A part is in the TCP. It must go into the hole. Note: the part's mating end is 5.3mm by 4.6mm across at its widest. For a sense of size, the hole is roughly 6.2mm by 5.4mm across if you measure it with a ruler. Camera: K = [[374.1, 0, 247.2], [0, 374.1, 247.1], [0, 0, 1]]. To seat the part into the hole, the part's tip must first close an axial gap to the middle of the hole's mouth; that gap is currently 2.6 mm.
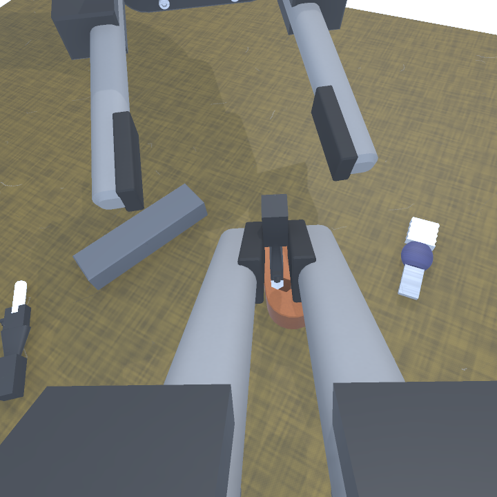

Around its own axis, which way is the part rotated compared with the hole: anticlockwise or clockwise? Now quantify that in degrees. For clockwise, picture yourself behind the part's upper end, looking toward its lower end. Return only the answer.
7° clockwise

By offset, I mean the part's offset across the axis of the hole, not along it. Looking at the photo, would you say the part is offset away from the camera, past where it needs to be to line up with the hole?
No

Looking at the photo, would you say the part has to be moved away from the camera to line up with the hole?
Yes

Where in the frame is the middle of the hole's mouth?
(284,284)

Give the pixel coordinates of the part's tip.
(277,284)

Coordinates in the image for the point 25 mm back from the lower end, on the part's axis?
(276,252)

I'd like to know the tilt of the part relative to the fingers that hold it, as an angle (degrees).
52

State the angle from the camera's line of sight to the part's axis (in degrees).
25

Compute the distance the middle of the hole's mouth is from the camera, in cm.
15.1 cm

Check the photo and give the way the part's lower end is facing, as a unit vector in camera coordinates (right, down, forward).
[0.08, 0.51, 0.85]

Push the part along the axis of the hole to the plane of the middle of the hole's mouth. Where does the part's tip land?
(277,287)
